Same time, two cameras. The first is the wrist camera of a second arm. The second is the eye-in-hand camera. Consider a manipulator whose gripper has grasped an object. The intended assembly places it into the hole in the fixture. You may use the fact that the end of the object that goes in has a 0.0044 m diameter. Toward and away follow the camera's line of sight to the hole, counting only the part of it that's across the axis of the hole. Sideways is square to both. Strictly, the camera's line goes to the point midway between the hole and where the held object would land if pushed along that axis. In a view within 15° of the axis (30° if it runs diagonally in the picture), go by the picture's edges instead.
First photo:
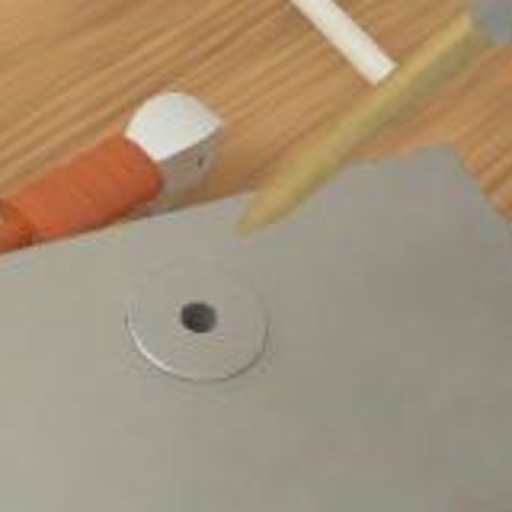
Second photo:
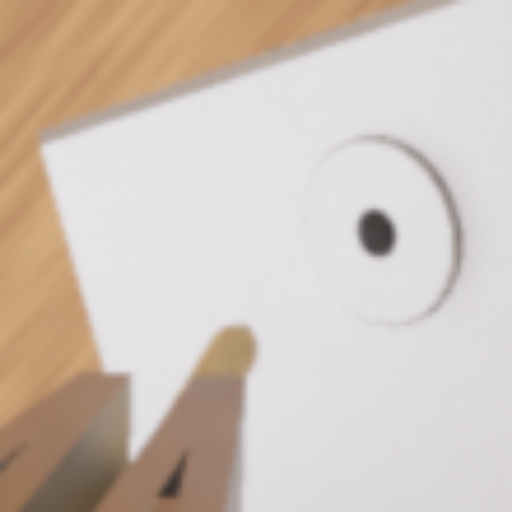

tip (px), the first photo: [234, 235]
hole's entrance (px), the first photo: [198, 317]
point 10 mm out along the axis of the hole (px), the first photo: [209, 270]
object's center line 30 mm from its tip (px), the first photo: [445, 54]
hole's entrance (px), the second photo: [376, 233]
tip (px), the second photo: [246, 326]
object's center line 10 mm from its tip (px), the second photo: [226, 362]
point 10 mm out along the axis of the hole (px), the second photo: [310, 260]
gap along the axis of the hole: 20.2 mm
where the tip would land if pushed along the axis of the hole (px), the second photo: [386, 265]
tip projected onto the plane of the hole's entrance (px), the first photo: [208, 336]

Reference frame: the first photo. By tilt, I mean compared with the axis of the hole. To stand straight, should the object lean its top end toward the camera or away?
toward

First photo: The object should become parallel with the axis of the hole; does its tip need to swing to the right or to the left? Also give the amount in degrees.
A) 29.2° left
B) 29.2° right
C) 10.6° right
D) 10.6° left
B

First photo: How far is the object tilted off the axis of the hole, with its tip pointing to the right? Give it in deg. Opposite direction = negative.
-29.2

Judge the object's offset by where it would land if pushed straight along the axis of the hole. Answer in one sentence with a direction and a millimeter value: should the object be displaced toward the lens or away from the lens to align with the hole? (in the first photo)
It should be displaced 2.6 mm away from the lens.

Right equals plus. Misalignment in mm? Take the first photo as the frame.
1.8 mm

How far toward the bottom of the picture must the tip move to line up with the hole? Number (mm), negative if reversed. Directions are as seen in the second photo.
-3.2

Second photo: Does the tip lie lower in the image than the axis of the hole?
yes
